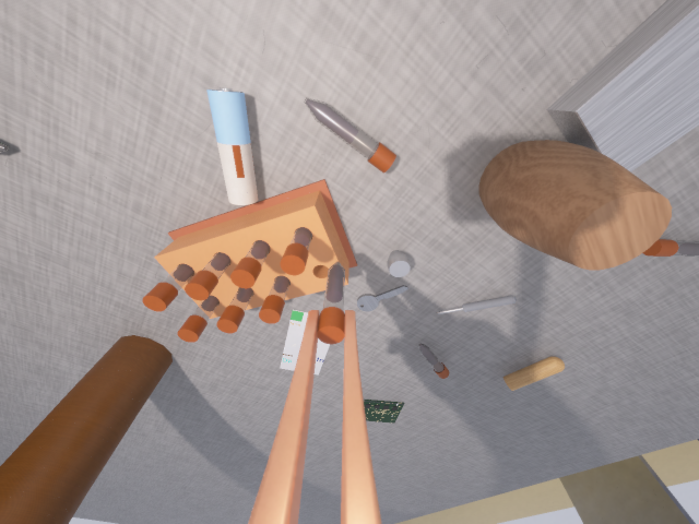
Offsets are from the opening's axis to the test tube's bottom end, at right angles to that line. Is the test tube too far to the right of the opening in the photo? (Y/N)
Y
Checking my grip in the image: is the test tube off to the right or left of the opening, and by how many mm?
Right, 11.6 mm
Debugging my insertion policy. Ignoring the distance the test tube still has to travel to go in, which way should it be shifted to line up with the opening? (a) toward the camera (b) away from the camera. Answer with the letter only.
b
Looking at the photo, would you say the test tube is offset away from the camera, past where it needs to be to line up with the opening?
No
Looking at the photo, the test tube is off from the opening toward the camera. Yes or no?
Yes
